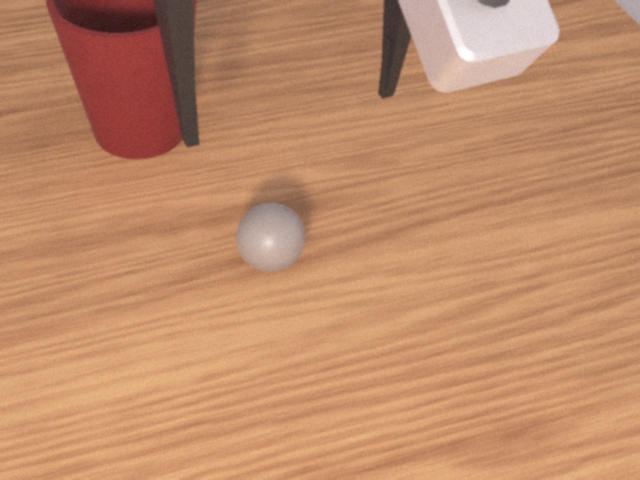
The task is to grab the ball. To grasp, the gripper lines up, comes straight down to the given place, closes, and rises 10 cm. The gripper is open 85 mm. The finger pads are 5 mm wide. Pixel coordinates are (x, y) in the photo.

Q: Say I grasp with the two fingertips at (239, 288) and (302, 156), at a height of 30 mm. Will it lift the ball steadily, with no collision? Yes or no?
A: No
